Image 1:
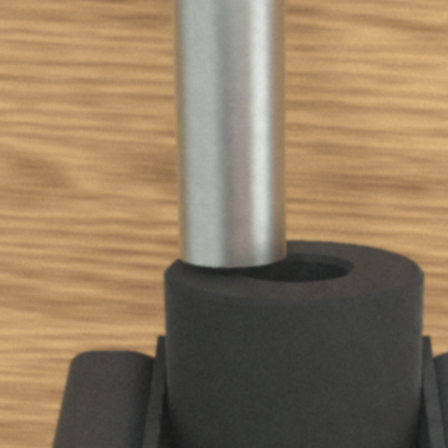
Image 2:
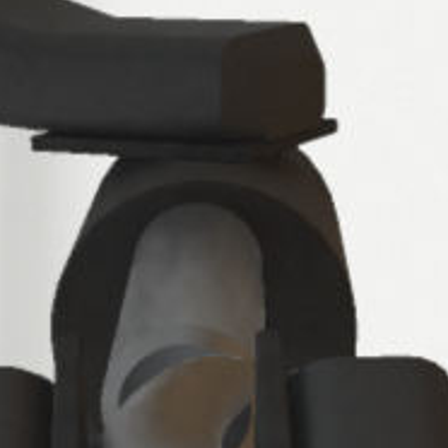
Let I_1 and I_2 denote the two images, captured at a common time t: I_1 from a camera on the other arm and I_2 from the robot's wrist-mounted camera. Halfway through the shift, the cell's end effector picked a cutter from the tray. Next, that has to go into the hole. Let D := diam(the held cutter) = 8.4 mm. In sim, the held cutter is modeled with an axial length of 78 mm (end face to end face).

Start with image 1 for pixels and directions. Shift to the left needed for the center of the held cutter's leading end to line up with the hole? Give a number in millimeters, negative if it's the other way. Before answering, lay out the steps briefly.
Leading end at (232, 265), hole at (294, 266)
Gap along the axis ≈ 0.2 mm
Pushed straight in, it lands at (232, 267)
Its miss has a component of 61.2 px to the left
Scale that way ≈ 12.63 px/mm
Offset = 61.2 / 12.63 = 4.8 mm
Answer: -4.8
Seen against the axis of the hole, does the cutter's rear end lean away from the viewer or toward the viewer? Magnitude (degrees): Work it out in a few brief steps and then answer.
If it were straight, the cutter would be seen about 76° from end-on
It's seen about 77° from end-on
Its rear end leans 77 - 76 = 1° away from the viewer, so its leading end points toward the viewer
Answer: 1° away
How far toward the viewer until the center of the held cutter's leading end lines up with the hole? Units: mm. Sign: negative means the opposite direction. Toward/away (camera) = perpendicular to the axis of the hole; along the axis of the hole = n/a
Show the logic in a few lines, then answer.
Image 1: leading end at (232, 265), hole at (294, 266)
Image 2: leading end at (198, 263), hole at (203, 333)
Let g be the gap along the axis, d the offset away from image 1's camera, and s the offset to the right in image 1
s ≈ -4.8 mm
In image 1 it looks 0.1 mm out along the axis: 0.97 g + 0.24 d + 0.01 s = 0.1
In image 2 it looks -0.8 mm across the axis (right is positive): 0.99 d + 0.15 s = -0.8
Solving: g = 0.2 mm, d = -0.1 mm
Answer: -0.1
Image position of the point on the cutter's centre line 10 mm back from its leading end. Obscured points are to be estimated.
(230, 138)
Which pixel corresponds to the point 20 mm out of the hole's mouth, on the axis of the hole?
(293, 4)
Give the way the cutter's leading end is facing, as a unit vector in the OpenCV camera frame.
[0.00, 0.96, 0.27]
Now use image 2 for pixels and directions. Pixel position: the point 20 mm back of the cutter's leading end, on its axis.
(191, 336)
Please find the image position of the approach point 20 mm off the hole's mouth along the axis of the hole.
(194, 417)
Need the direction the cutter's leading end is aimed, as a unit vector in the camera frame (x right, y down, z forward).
[0.03, -0.23, 0.97]
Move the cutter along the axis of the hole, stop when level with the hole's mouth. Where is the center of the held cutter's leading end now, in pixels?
(198, 262)
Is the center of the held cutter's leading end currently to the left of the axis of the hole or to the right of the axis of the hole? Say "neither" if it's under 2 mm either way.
neither
